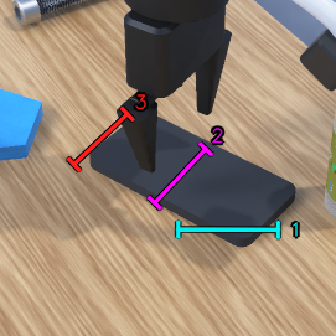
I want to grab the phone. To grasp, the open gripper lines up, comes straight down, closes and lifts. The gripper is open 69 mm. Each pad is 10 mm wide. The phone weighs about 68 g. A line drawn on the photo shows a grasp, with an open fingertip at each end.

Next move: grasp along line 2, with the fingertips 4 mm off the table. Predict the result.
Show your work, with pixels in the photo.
Open fingertips: (154, 202) and (205, 148)
Way in: a finger hits the phone at (209, 146).
Answer: A finger hits the phone on the way in.
